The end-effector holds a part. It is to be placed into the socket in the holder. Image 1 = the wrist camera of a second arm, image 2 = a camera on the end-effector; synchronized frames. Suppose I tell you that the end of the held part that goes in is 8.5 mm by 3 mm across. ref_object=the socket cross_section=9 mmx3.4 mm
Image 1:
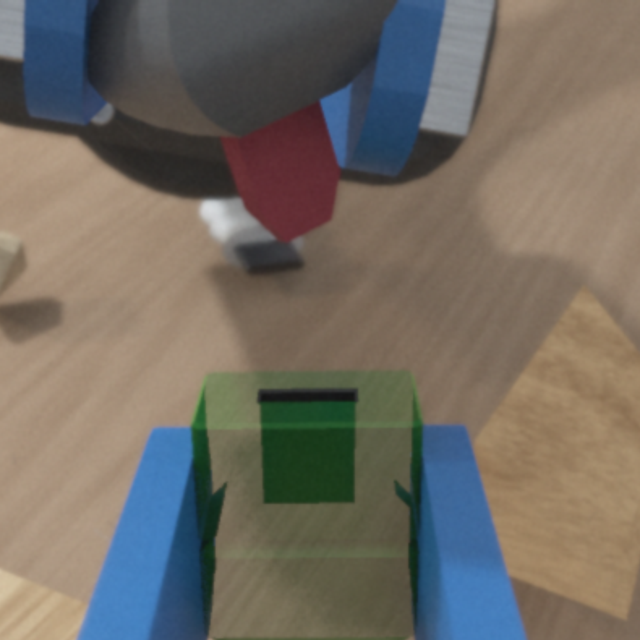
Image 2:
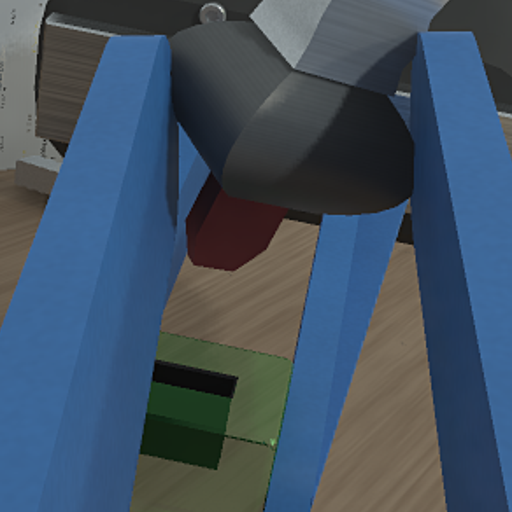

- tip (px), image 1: [305, 230]
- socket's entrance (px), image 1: [307, 395]
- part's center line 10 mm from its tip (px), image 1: [269, 117]
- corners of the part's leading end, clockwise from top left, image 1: [278, 241], [322, 218], [332, 220], [287, 243]
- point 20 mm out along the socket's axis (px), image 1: [304, 174]
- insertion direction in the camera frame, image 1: [0.02, 0.88, 0.48]
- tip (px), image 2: [210, 263]
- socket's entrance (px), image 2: [192, 378]
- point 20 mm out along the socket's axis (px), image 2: [218, 220]
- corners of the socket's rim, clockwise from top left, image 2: [155, 360], [235, 377], [230, 396], [148, 378]
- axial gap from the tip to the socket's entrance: 15 mm
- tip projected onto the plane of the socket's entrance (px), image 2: [191, 380]
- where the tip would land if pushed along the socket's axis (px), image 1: [307, 393]

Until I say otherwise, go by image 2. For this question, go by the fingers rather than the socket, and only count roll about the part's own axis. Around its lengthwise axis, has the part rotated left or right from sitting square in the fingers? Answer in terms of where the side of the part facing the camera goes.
right

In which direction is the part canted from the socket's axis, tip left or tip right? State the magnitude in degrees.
16.8 deg left

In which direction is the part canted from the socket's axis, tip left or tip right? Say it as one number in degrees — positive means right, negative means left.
-16.8

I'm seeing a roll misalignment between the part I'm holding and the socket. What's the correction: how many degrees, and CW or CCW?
32.8° CW

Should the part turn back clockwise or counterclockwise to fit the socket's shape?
clockwise

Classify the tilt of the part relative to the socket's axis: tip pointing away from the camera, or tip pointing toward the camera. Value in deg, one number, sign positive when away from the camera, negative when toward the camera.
-3.9

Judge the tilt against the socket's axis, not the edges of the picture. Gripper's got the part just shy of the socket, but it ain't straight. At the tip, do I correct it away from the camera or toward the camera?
Away

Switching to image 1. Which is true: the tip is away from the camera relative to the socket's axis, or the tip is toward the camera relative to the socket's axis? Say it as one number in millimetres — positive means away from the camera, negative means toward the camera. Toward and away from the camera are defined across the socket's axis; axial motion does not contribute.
0

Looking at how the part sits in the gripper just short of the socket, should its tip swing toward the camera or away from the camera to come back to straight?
Its tip should swing 5.1° toward the camera.

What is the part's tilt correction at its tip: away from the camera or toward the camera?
The tip needs 5.1° toward the camera.

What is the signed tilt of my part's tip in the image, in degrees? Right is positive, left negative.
16.5°
